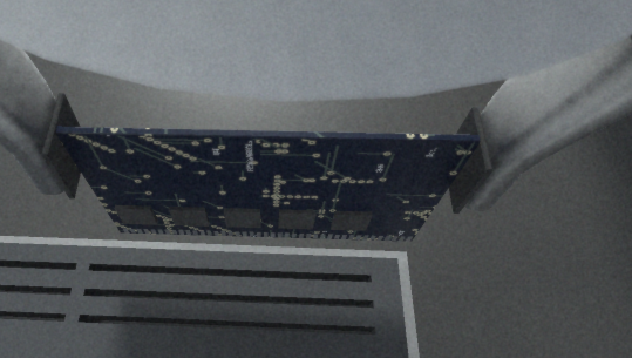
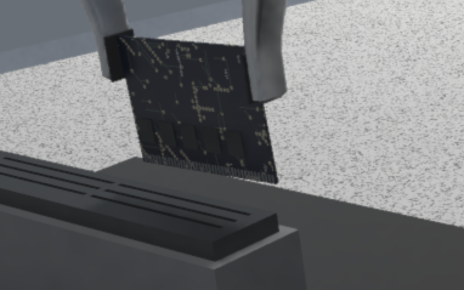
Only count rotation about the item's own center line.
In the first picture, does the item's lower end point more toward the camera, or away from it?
Away
